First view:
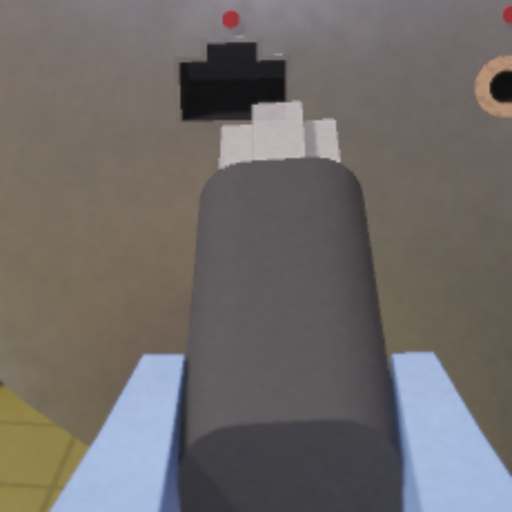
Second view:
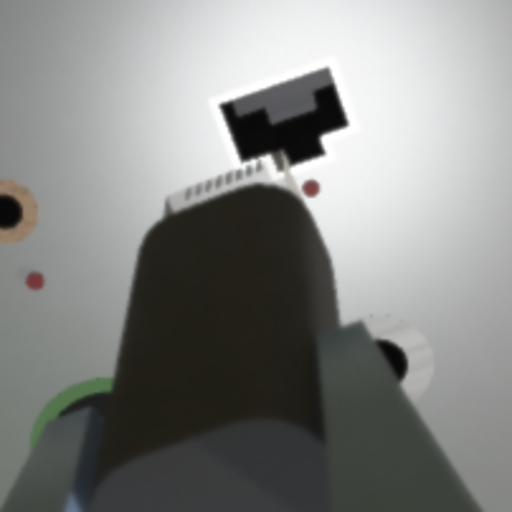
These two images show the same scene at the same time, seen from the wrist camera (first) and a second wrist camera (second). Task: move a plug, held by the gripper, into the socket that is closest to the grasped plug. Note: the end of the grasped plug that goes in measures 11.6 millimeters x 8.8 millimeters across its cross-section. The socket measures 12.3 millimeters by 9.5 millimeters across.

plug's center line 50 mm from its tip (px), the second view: (228, 483)
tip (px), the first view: (280, 150)
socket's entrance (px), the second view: (284, 115)
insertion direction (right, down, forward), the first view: [0.03, -0.39, 0.92]
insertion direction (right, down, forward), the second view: [0.00, -0.41, 0.91]
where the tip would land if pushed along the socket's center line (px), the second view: (234, 132)
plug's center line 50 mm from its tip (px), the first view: (289, 449)
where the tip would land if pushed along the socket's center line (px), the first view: (280, 90)
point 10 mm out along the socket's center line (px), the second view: (289, 150)
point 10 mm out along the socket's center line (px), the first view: (230, 121)
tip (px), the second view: (238, 203)
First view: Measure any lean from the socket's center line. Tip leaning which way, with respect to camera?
Toward the camera.
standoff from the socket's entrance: 18.8 mm
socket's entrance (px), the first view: (233, 90)
